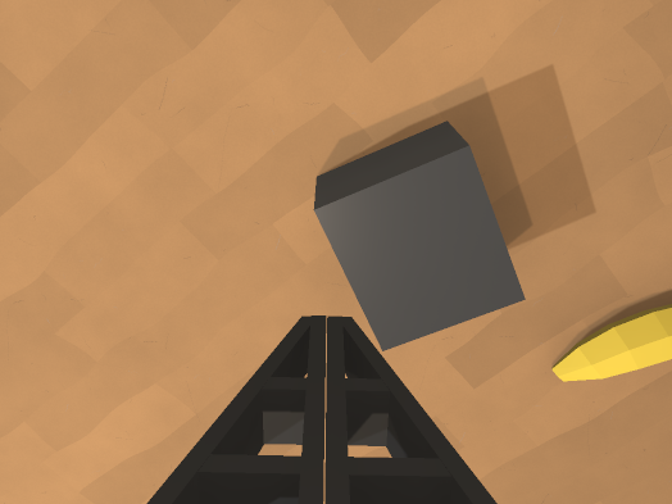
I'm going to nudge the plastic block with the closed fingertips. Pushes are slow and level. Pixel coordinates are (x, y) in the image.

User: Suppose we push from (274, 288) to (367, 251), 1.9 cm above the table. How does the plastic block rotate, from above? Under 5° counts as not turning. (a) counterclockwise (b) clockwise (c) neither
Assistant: c
